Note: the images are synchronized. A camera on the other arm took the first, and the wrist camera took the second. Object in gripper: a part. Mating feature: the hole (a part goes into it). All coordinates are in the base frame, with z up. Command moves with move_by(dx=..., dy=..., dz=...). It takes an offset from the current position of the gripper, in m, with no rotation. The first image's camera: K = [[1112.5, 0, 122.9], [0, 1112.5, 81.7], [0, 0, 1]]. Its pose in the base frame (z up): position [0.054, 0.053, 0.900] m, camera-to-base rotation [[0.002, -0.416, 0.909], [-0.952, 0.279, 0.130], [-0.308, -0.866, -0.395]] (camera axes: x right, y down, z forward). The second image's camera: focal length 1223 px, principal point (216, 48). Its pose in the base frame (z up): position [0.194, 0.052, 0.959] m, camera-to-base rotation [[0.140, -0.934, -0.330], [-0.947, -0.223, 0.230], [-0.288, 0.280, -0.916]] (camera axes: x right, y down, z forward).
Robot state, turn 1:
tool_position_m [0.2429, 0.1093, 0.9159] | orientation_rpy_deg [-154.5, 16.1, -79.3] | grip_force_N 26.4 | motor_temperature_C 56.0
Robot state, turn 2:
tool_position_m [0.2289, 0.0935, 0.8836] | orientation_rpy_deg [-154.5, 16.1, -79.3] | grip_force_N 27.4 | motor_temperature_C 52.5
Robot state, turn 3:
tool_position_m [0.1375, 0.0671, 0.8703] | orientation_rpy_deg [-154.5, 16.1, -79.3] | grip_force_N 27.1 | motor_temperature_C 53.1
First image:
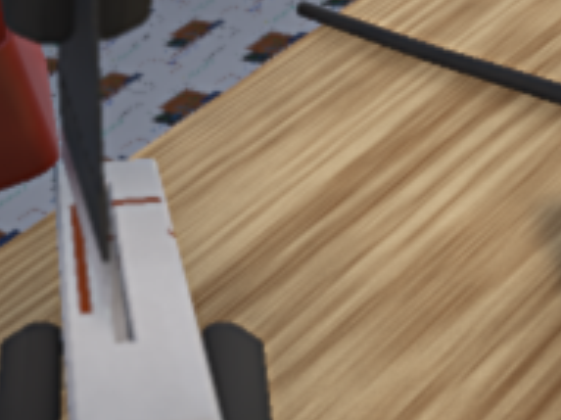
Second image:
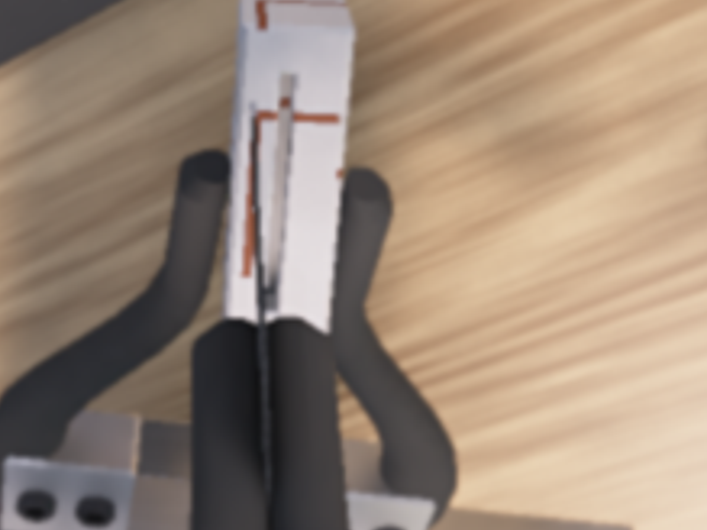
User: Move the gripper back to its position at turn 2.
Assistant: move_by(dx=0.0914, dy=0.0264, dz=0.0133)
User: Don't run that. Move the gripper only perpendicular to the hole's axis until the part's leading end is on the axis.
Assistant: move_by(dx=0.0013, dy=-0.0022, dz=-0.0007)
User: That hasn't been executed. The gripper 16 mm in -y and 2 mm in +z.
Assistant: move_by(dx=0.0000, dy=-0.0160, dz=0.0020)
